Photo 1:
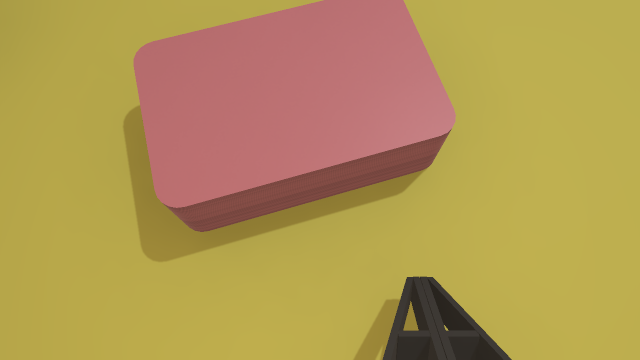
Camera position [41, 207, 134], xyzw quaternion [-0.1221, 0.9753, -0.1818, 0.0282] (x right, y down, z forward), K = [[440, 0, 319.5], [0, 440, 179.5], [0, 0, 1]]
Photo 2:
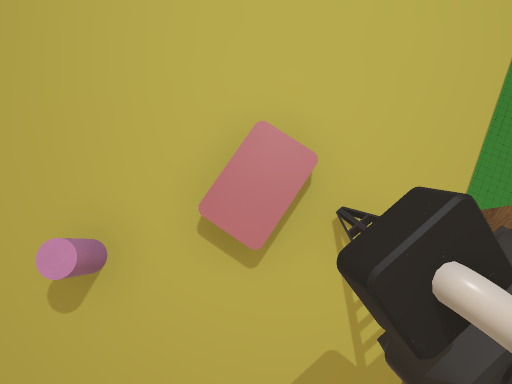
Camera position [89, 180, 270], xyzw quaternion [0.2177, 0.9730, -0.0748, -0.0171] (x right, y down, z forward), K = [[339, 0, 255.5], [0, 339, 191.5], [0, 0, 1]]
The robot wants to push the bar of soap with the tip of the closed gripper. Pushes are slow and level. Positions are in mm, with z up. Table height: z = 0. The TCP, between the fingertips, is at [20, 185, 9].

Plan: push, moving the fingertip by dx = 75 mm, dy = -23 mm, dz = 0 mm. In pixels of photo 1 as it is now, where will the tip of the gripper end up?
[192, 156]

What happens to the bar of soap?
It slides, and turns clockwise by about 25° (seen from above).
